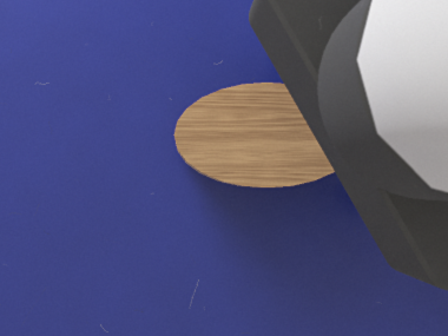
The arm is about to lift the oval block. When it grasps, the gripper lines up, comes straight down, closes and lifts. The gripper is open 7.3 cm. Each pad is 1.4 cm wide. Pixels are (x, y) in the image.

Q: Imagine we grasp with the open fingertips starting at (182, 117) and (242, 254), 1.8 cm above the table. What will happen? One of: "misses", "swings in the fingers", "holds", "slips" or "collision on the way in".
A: collision on the way in
